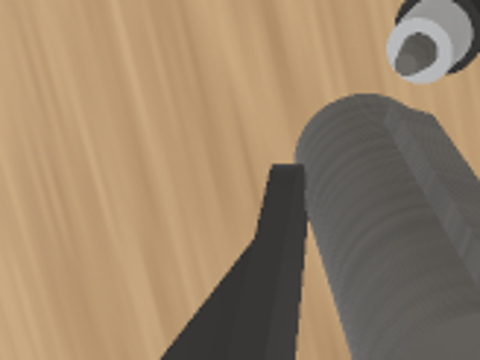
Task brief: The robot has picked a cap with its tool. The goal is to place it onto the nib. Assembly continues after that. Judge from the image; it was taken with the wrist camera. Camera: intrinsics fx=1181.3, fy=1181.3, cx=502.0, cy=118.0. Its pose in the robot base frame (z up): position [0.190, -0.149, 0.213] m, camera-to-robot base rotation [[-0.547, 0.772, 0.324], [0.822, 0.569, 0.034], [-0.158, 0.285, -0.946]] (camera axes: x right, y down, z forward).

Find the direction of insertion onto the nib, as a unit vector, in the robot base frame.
[0.00, 0.00, -1.00]

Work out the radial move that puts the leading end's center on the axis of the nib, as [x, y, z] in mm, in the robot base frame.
[-2.4, -3.9, 0.0]

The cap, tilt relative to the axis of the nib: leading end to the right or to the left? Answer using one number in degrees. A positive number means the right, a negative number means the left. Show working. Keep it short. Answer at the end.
Leading end at (363, 158)
30 mm back along its center line: (411, 260)
If it were straight, that would be at (281, 254)
The difference has a component of 121.9 px to the right
At about 9.74 px/mm, that's 121.9 / 9.74 = 12.5 mm
Its tail end leans asin(12.5 / 30) = 25° that way, so its leading end points to the left
Answer: -25

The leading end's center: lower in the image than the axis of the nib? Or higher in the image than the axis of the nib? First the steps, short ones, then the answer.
Leading end at (363, 158), nib at (405, 65)
Gap along the axis ≈ 30.4 mm
Pushed straight on, it lands at (418, 93)
Its miss has a component of 27.4 px toward the bottom of the picture
Scale that way ≈ 6.58 px/mm
Offset = 27.4 / 6.58 = 4.2 mm
Answer: lower
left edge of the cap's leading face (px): (294, 165)
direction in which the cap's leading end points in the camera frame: [-0.27, -0.31, 0.91]
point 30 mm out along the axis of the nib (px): (348, 124)
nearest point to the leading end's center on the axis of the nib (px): (347, 125)
